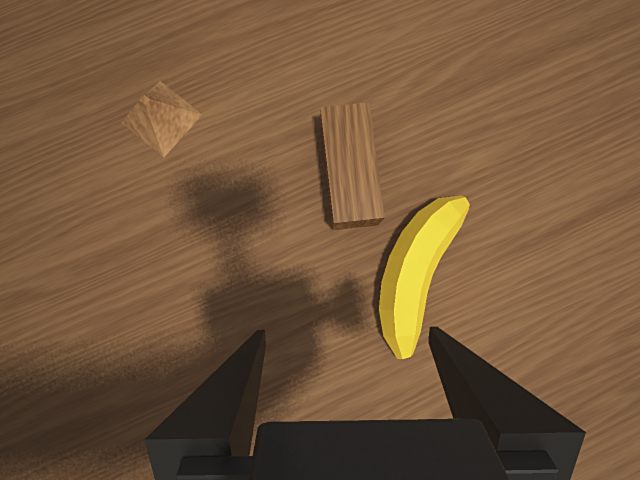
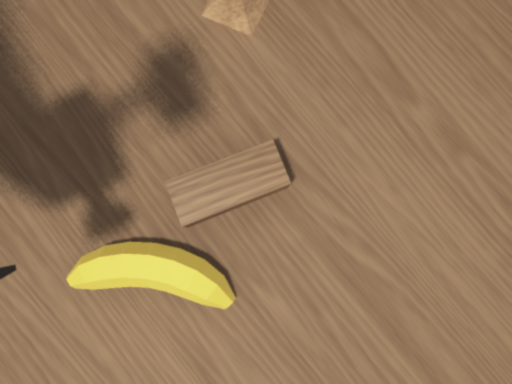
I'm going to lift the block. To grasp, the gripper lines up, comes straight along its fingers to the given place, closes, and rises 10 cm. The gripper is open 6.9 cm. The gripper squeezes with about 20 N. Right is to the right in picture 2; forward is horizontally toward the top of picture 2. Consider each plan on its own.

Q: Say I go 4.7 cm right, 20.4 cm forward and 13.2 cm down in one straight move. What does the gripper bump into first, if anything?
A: The table

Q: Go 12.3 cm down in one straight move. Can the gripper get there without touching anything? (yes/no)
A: no

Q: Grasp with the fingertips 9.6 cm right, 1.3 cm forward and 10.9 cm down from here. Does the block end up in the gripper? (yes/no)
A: yes

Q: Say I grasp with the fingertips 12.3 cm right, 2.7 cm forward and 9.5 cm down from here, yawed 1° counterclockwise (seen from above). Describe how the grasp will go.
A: It's held firmly, and lifts cleanly.

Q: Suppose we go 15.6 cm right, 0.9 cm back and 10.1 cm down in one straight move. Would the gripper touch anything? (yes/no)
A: yes

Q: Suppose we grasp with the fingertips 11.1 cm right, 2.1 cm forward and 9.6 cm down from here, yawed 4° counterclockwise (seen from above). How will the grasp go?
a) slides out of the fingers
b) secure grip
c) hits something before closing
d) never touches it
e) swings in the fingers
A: b

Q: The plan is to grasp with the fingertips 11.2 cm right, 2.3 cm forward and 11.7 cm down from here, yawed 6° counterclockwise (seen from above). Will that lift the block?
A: Yes.

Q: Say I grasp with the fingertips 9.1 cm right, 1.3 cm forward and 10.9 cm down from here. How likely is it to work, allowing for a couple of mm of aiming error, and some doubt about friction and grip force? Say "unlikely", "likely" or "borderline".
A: likely

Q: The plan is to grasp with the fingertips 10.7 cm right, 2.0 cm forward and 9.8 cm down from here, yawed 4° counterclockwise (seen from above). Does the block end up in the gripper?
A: Yes
